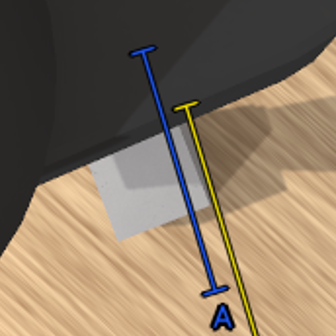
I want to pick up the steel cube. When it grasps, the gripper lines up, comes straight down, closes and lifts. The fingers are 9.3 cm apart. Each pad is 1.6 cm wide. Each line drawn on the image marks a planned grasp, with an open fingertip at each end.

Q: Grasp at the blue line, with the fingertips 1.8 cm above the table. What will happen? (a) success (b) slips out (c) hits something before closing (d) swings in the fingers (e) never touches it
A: a
